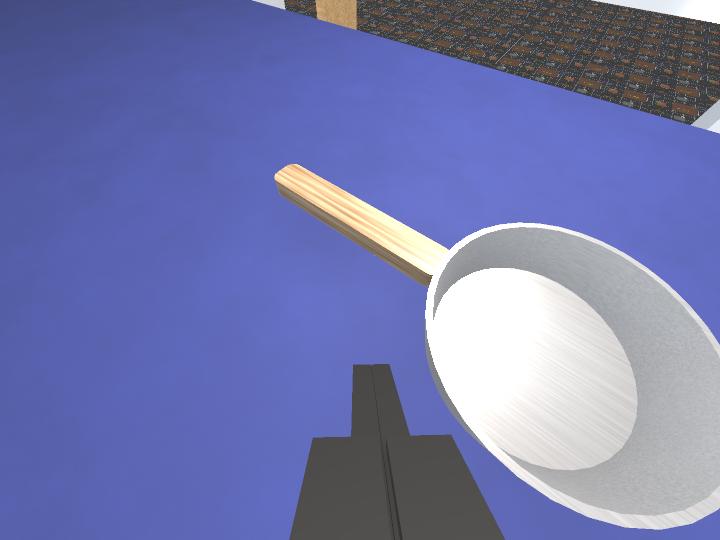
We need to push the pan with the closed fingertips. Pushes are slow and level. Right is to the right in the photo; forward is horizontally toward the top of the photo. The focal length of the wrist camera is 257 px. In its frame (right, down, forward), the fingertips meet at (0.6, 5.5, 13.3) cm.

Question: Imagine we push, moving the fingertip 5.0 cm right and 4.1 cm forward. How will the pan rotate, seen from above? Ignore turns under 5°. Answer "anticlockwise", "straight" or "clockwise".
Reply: clockwise
